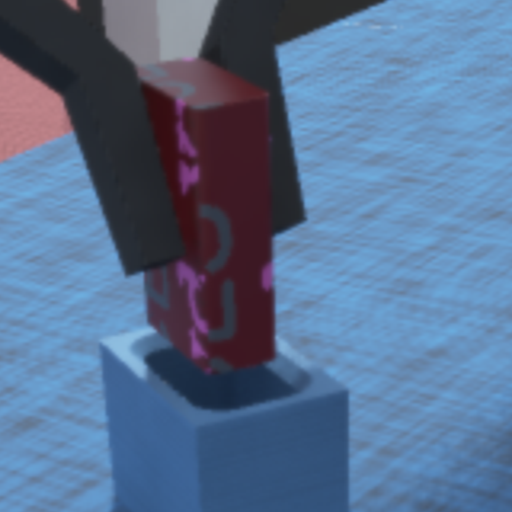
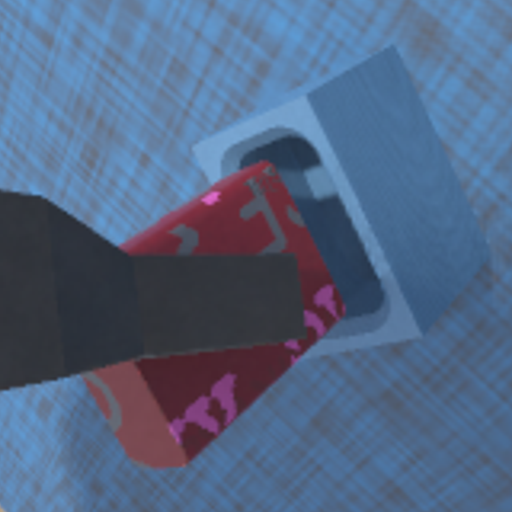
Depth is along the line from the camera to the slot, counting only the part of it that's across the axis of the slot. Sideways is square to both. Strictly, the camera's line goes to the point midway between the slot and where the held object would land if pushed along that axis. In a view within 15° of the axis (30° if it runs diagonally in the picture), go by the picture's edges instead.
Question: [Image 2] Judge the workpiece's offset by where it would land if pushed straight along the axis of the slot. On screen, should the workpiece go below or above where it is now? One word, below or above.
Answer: below

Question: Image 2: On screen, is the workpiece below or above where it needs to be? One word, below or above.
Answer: above

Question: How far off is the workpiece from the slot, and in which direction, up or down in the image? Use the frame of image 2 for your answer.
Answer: 0.8 mm up
